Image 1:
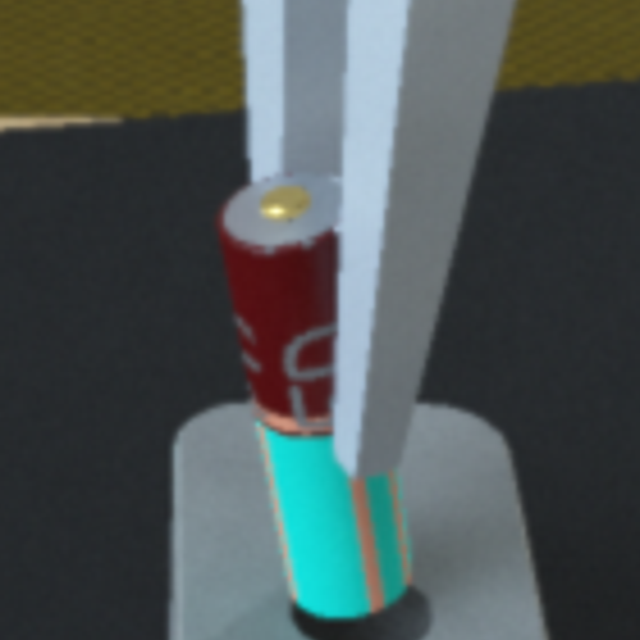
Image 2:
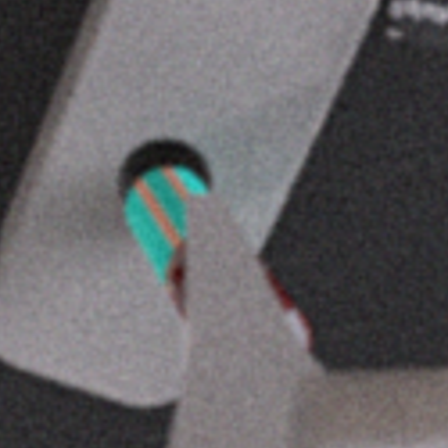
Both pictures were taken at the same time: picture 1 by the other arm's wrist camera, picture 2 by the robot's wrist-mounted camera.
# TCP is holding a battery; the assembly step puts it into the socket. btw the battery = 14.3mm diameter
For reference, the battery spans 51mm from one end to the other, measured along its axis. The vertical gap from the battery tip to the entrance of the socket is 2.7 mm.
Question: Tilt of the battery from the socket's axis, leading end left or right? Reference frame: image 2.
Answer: Left
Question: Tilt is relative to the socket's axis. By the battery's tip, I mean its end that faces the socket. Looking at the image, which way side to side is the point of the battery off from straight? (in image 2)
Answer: Left
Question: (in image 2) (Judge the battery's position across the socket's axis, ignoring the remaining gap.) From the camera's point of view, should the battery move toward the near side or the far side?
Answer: Toward the near side.
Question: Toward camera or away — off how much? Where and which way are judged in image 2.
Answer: 3.2 mm away from the camera.
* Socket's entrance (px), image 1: (361, 612)
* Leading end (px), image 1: (350, 578)
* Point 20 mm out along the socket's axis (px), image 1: (375, 467)
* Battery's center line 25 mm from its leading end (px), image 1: (320, 405)
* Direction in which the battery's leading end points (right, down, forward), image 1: [0.20, 0.69, 0.69]
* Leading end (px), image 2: (165, 205)
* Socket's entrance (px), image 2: (164, 182)
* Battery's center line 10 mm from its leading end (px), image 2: (181, 229)
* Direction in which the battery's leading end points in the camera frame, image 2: [-0.22, -0.34, 0.91]
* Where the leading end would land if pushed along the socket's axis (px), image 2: (164, 199)
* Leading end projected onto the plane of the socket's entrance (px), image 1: (348, 596)
